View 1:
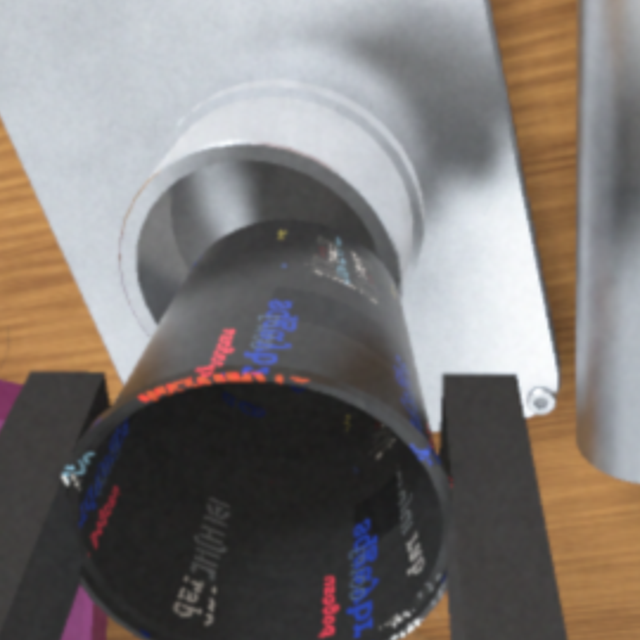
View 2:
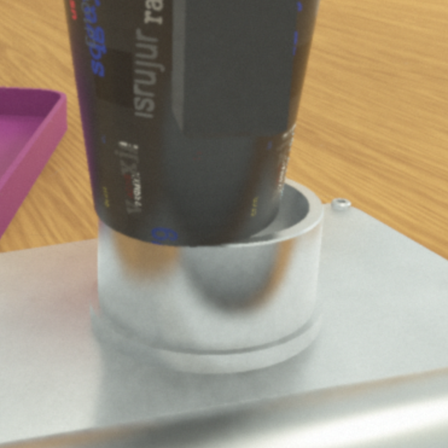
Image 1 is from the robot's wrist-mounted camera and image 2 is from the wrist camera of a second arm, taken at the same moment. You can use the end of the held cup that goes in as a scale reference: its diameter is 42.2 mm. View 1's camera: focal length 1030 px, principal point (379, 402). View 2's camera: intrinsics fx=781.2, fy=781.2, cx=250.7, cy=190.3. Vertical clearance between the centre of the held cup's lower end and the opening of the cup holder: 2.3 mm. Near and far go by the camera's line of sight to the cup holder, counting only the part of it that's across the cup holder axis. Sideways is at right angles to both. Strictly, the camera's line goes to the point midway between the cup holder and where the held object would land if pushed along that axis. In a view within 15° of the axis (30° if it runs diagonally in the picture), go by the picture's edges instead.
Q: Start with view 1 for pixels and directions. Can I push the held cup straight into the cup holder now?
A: Not yet. Swing the held cup's rear end 6.0° left, pivoting on its leading end. Shift the held cup 8.5 mm left and 4.2 mm to the near side. Then guide it straight in.
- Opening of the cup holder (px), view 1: (259, 281)
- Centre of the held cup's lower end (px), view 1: (291, 322)
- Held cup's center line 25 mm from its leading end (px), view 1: (280, 398)
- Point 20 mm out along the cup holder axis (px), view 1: (235, 334)
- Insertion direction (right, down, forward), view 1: [0.11, -0.55, 0.83]
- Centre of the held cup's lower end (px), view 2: (187, 200)
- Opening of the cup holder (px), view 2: (211, 199)
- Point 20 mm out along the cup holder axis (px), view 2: (215, 118)
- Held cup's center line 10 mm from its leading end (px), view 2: (188, 160)
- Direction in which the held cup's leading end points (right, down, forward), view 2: [-0.06, 0.90, 0.44]
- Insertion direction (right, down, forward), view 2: [-0.06, 0.94, 0.34]
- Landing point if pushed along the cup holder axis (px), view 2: (186, 210)
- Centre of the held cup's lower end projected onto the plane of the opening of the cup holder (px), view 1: (293, 316)
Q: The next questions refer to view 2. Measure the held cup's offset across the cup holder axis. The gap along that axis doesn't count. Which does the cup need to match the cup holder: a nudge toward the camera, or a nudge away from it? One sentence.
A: It needs a nudge away from the camera.
